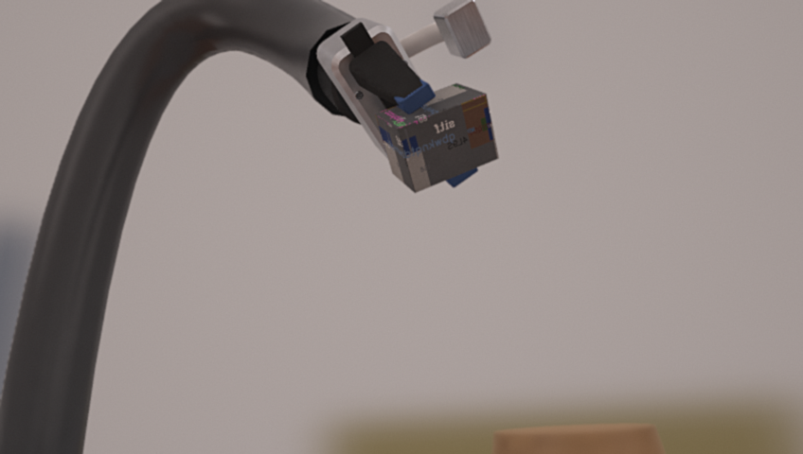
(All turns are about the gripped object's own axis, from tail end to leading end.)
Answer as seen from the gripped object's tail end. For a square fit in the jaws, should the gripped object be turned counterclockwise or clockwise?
Clockwise

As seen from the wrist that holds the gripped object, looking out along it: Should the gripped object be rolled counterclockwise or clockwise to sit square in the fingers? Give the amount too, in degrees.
16.0° clockwise
